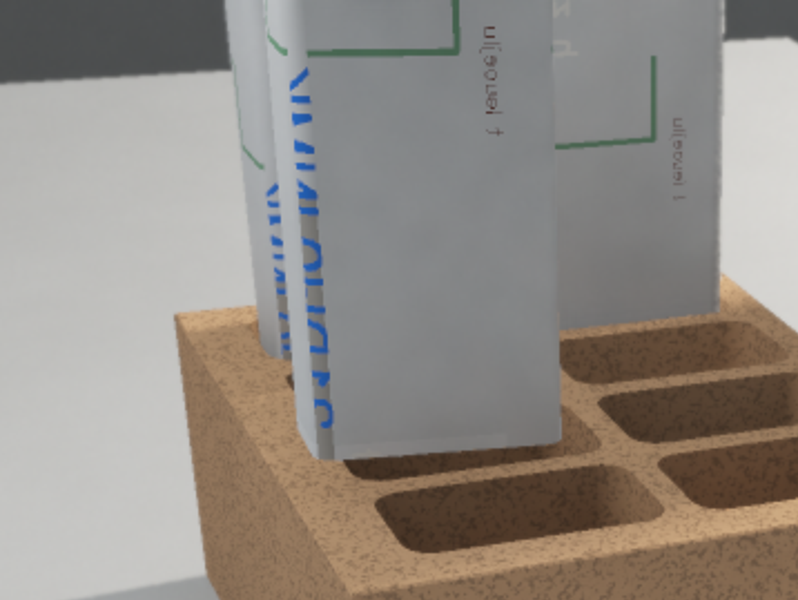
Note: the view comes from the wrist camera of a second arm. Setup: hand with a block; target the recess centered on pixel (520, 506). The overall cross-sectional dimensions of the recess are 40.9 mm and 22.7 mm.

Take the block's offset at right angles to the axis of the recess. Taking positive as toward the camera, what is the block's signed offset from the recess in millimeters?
-11 mm
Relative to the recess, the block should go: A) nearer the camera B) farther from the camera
A
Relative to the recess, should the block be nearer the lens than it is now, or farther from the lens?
Nearer
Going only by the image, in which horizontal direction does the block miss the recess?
Leftward
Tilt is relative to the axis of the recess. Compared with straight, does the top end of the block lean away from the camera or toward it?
away
